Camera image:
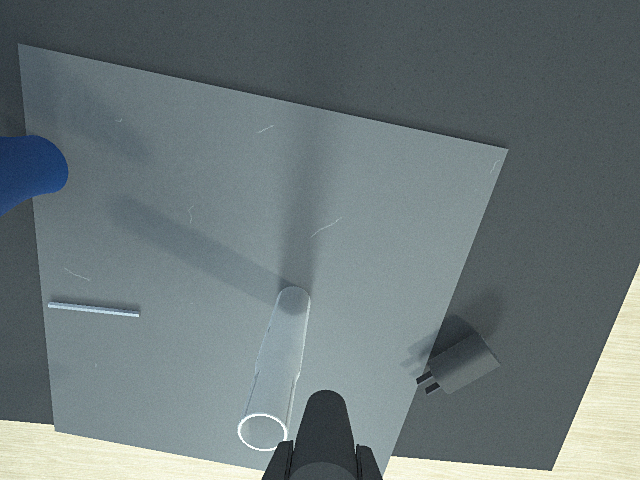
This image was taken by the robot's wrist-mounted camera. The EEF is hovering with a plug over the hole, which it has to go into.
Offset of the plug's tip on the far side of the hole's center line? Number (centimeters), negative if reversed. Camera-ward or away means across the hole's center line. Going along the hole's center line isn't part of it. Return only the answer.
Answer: -3.39
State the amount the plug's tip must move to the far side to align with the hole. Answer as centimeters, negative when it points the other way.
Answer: +3.39
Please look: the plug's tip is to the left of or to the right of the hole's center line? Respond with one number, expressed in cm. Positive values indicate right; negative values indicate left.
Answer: +2.49
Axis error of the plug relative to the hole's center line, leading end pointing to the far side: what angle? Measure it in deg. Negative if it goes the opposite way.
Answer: +5
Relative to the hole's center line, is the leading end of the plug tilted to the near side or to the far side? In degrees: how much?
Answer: far side, 5°
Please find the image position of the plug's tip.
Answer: (326, 406)
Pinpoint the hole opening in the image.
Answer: (262, 432)
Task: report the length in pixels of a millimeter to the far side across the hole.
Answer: 1.6
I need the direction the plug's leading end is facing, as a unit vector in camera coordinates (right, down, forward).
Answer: [0.05, -0.25, 0.97]
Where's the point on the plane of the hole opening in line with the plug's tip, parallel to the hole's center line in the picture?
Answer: (327, 382)
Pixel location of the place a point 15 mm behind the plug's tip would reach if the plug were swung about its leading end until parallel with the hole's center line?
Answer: (324, 441)
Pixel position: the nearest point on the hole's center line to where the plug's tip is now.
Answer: (256, 459)
